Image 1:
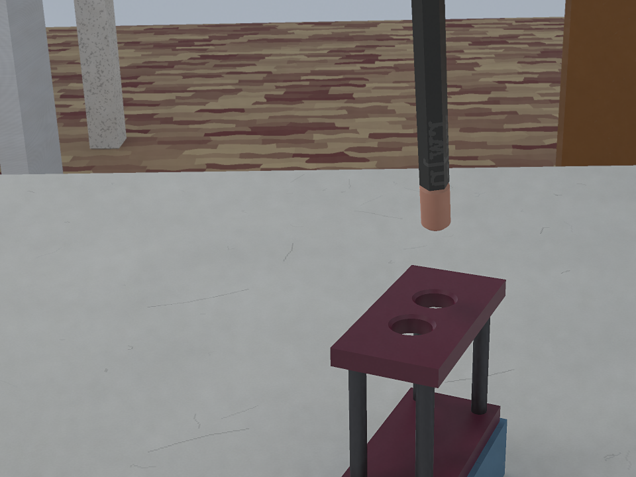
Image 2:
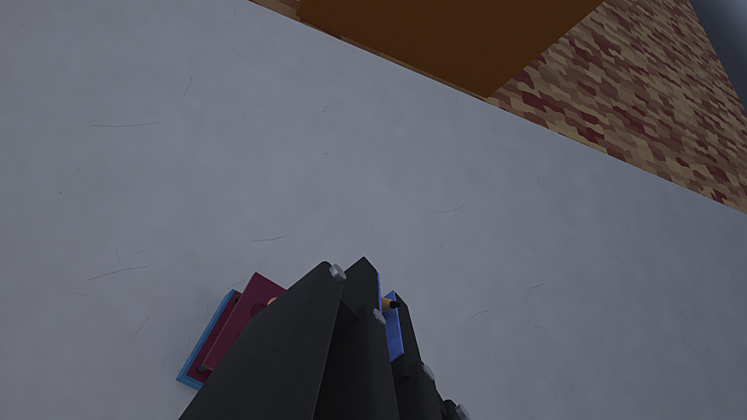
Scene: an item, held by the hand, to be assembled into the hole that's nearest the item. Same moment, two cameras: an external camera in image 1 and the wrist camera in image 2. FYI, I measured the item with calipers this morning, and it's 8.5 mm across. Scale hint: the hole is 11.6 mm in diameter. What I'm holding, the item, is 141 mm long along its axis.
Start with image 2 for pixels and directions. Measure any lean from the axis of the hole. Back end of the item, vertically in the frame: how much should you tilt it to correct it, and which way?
14°, up

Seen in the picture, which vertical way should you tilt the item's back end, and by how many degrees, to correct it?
Up, 14°

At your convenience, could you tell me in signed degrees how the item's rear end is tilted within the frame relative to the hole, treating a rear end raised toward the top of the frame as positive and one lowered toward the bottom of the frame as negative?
-14°

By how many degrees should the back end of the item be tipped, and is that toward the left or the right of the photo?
3°, toward the right.

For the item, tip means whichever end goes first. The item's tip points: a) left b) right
b
